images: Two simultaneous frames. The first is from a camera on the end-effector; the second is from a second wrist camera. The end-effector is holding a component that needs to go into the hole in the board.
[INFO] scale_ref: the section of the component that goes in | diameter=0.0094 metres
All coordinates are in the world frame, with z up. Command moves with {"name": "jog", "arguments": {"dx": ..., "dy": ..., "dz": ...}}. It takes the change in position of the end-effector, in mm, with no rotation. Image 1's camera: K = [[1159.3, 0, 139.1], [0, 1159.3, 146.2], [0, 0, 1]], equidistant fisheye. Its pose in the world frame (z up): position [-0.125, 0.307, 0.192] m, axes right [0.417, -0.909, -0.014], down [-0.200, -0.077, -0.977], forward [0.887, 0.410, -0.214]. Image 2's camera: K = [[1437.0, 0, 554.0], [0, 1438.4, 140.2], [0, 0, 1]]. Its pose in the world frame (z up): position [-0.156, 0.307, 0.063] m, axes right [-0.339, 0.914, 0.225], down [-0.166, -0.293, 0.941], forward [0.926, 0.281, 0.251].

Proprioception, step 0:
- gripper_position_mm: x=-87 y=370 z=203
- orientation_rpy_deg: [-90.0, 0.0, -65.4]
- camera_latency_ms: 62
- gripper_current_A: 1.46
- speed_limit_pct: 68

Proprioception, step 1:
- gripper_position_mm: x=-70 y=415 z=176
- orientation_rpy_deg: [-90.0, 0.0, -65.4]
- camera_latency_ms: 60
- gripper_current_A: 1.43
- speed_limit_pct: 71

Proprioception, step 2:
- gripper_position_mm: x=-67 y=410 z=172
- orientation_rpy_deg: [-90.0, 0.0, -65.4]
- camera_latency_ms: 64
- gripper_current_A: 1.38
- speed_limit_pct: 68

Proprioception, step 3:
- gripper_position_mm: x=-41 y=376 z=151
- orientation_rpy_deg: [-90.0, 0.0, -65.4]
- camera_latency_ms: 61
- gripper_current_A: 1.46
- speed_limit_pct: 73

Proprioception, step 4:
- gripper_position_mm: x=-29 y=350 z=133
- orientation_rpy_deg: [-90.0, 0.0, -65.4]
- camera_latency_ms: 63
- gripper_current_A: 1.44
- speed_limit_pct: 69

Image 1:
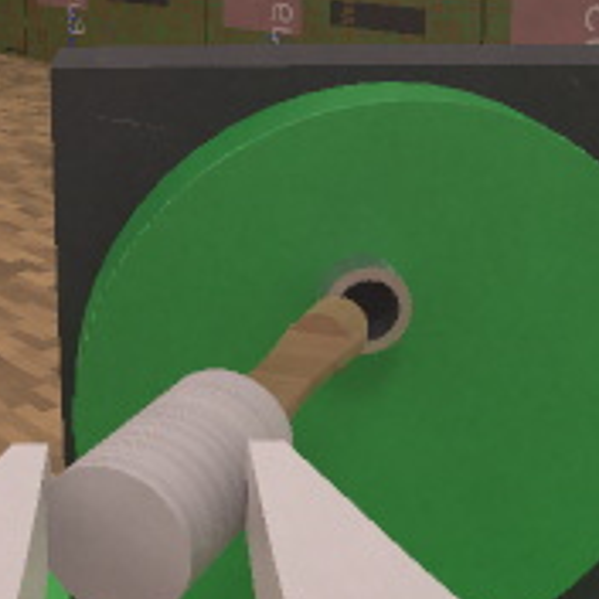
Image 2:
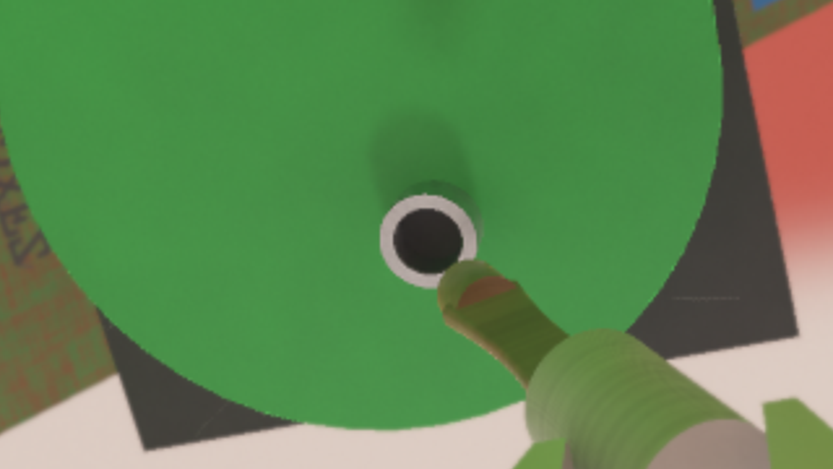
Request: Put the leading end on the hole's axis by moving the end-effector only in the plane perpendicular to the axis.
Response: {"name": "jog", "arguments": {"dx": 3, "dy": -7, "dz": -3}}
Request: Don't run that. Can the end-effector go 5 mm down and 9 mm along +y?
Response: {"name": "jog", "arguments": {"dx": 0, "dy": 9, "dz": -5}}
